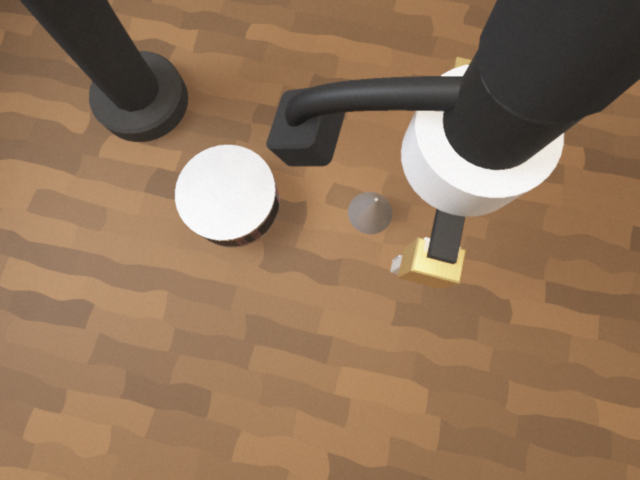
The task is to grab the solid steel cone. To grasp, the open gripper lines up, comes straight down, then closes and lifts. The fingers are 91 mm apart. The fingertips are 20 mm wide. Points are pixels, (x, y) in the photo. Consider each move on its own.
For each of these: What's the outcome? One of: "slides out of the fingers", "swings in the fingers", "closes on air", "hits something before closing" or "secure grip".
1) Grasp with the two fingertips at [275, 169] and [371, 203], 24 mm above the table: hits something before closing
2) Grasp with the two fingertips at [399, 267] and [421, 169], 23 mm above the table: closes on air
